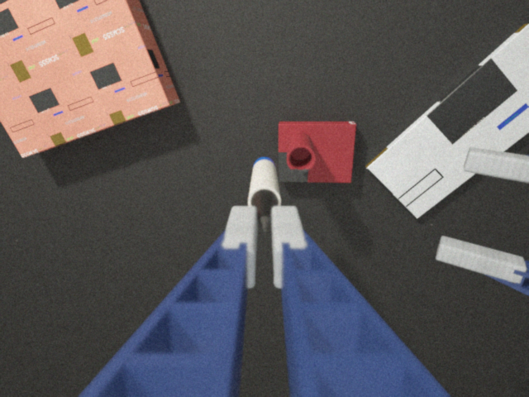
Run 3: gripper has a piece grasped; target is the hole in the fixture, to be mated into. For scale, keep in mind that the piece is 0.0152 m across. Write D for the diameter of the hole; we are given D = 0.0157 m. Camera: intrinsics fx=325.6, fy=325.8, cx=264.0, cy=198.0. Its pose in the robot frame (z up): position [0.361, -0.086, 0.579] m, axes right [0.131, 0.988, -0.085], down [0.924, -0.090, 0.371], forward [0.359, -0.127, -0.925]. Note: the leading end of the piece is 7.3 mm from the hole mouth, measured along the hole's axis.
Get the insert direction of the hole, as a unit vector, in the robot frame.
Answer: [0.00, 0.00, -1.00]
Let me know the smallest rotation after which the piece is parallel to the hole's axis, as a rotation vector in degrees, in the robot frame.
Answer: [5, 4, 0]
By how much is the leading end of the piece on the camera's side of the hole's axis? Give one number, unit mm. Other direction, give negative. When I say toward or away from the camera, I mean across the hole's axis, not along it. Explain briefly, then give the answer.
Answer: Leading end at (264, 167), hole at (300, 159)
Gap along the axis ≈ 7.3 mm
Pushed straight in, it lands at (265, 164)
Its miss has a component of 9.6 px further from the camera
Scale that way ≈ 1.38 px/mm
Offset = 9.6 / 1.38 = 7.0 mm
Final answer: -7.0
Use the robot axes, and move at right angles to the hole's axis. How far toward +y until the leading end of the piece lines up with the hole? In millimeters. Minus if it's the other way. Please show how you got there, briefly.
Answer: Move to the right ≈ 24.4 mm, along [0.23, 0.97, 0.00]
Move further from the camera ≈ -7.0 mm, along [0.97, -0.23, 0.00]
y: 24.4 × 0.97 + -7.0 × -0.23 = 25.3 mm
Final answer: +25.3
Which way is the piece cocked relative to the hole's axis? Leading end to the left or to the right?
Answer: left
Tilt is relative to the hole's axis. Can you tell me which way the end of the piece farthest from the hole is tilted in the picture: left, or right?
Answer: Right
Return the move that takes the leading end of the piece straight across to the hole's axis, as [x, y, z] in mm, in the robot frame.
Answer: [-1.3, 25.4, 0.0]
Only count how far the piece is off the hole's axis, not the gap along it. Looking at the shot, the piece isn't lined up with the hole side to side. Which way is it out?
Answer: Left
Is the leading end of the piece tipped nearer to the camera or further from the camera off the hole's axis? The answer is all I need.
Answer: further
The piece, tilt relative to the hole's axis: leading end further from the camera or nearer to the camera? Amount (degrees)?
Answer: further, 5°
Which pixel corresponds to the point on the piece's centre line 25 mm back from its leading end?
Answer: (264, 176)
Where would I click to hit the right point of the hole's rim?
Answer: (312, 160)
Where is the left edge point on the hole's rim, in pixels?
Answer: (289, 157)
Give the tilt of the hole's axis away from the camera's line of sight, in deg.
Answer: 15°
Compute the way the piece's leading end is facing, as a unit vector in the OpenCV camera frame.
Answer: [0.00, -0.30, 0.95]
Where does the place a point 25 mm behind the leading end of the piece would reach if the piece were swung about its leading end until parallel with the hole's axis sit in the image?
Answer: (261, 179)
